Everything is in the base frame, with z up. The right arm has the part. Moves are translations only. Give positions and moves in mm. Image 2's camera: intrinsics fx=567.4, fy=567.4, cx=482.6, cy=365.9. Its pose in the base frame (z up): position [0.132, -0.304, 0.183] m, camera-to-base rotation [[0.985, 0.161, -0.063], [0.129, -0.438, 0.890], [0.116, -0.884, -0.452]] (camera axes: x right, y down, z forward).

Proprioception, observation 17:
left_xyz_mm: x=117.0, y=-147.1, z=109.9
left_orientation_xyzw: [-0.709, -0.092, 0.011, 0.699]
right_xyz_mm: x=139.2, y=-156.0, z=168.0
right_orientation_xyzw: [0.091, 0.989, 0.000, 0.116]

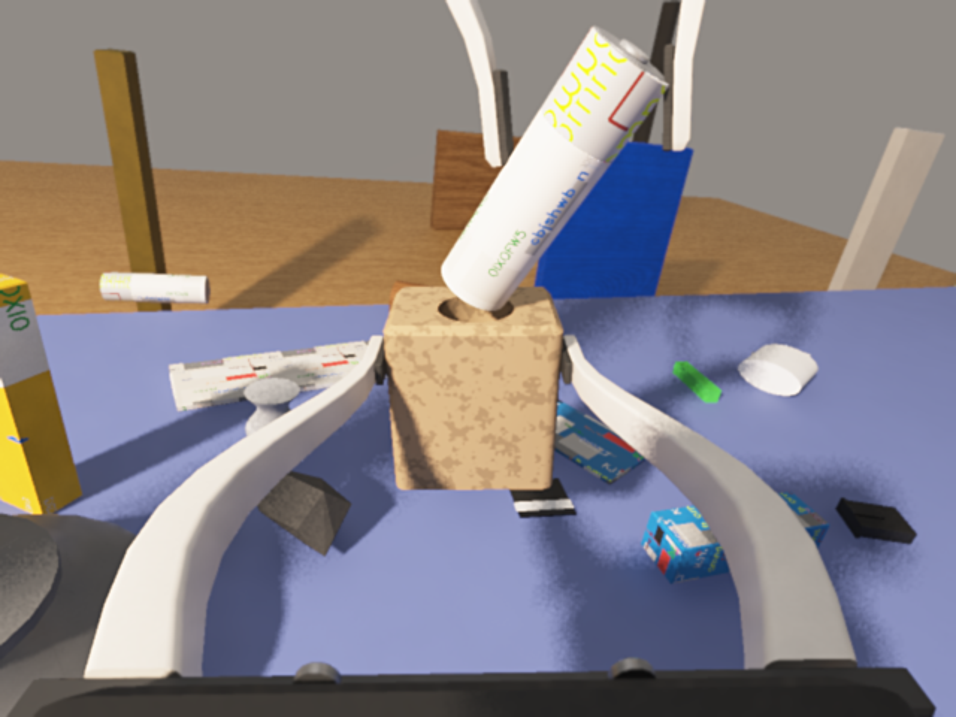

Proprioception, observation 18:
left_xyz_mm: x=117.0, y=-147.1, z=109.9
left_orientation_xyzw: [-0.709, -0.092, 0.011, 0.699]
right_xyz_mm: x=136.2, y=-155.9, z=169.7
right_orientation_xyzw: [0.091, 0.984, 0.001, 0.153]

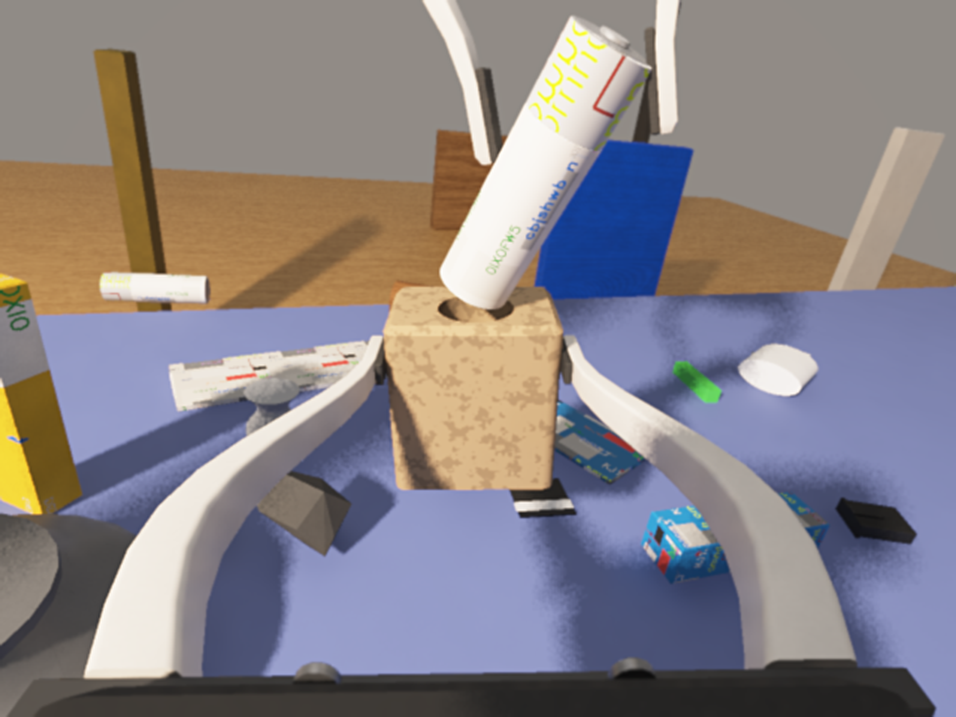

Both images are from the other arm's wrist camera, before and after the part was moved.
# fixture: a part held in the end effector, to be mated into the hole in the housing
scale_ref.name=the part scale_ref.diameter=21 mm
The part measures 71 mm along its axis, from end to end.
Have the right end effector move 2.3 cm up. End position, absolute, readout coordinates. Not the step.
x=136.2, y=-155.9, z=192.7
